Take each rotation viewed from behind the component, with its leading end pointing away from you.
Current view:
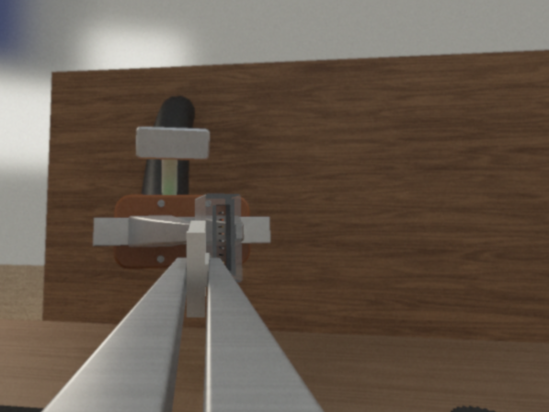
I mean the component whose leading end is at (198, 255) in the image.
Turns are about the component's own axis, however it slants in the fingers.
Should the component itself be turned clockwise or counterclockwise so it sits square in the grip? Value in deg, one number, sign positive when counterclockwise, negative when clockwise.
0.0
